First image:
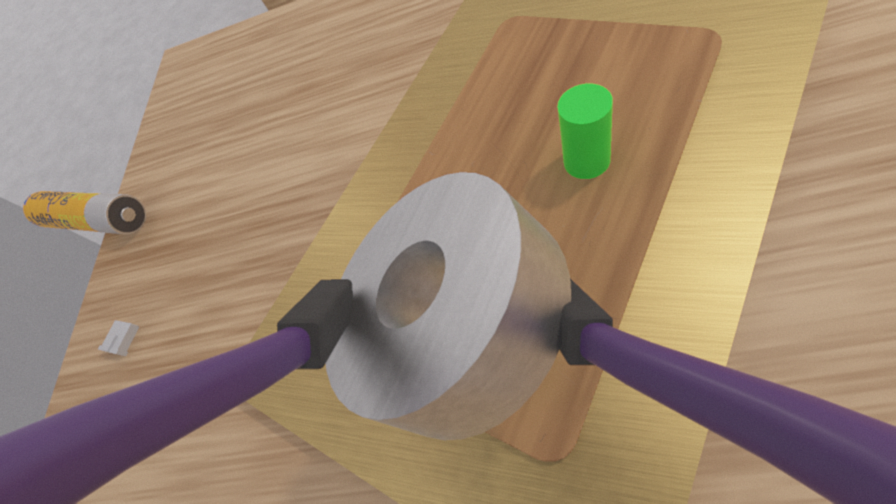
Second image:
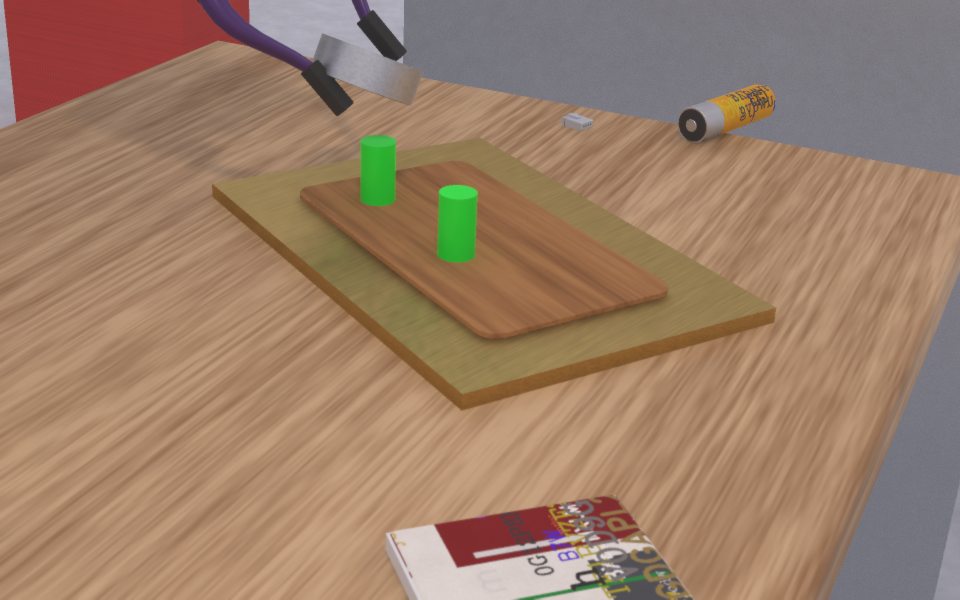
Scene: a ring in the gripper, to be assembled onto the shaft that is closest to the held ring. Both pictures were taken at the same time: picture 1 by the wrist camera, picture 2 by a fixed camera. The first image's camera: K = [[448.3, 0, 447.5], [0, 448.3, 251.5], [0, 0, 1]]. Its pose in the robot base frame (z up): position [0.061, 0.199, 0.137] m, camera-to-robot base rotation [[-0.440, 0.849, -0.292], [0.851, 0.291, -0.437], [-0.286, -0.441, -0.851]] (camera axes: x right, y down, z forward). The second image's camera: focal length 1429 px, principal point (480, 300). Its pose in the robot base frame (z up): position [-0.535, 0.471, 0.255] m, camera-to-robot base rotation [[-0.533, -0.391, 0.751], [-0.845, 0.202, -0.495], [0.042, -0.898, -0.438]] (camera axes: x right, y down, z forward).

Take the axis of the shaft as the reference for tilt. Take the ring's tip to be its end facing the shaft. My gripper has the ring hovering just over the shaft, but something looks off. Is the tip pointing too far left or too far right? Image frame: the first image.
Too far right.
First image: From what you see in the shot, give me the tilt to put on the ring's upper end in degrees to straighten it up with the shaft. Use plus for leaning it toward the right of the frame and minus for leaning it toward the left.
23.8°
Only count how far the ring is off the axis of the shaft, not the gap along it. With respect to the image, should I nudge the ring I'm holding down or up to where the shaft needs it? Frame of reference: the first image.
up
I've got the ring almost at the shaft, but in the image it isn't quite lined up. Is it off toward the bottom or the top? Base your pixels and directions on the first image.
bottom
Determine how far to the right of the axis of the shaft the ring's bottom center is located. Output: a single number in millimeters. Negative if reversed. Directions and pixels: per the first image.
-1
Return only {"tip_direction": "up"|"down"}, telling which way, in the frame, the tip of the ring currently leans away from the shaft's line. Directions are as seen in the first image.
{"tip_direction": "down"}
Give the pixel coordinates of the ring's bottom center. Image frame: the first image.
(464, 315)
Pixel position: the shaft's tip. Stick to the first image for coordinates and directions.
(490, 304)
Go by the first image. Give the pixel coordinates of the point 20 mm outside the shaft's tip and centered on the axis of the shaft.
(473, 275)
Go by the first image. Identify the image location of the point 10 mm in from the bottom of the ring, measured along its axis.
(433, 297)
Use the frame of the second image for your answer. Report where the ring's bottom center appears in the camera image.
(360, 86)
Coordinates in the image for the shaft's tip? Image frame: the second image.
(378, 140)
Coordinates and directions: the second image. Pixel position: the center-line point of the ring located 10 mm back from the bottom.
(367, 66)
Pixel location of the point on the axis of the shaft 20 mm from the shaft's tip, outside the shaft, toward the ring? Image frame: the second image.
(378, 100)
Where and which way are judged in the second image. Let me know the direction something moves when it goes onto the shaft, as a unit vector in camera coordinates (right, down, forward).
[-0.04, 0.90, 0.44]
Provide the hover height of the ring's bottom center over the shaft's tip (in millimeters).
24
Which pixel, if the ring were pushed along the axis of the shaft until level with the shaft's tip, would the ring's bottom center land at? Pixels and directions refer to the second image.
(360, 135)
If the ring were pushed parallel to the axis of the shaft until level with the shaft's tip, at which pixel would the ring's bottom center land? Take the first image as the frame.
(487, 345)
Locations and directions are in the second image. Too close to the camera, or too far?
Too far.
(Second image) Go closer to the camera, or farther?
Closer.
